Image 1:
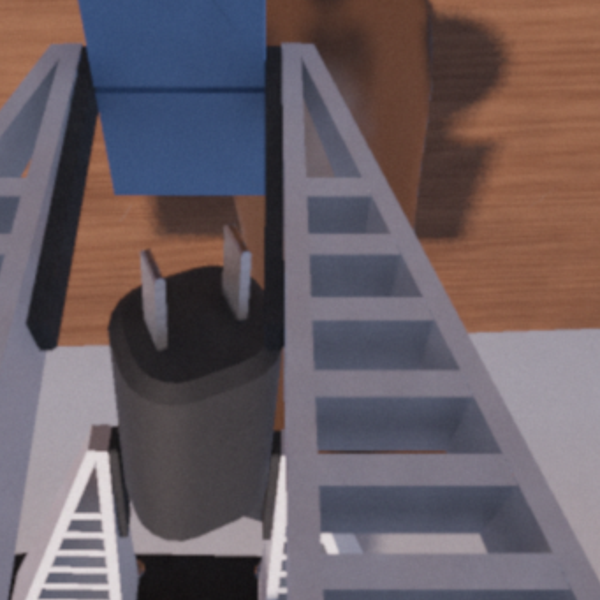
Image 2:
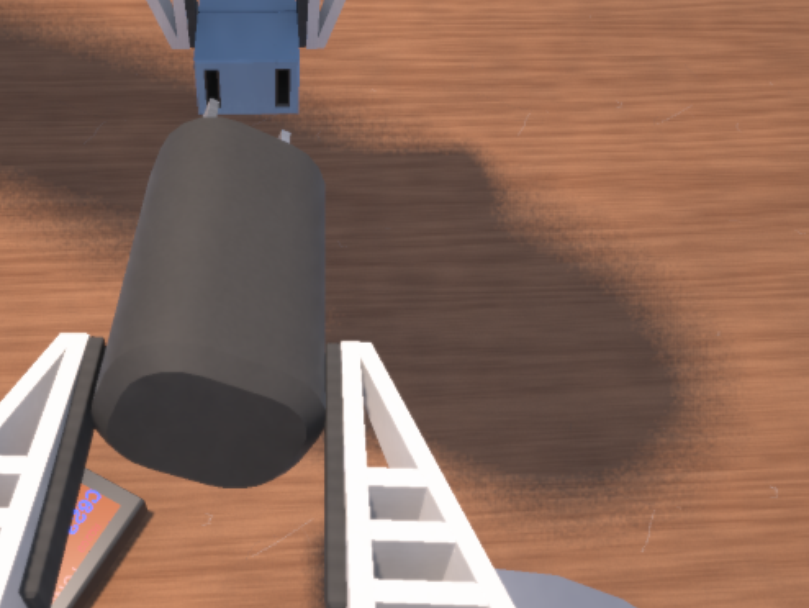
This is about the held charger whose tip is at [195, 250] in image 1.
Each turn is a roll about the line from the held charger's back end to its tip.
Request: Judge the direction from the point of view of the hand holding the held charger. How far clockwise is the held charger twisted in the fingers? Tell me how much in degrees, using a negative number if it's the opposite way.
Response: 24

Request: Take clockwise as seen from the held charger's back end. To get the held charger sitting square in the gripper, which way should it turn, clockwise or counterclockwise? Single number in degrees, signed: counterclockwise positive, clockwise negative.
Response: 24

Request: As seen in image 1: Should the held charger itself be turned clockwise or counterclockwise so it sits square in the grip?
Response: Clockwise
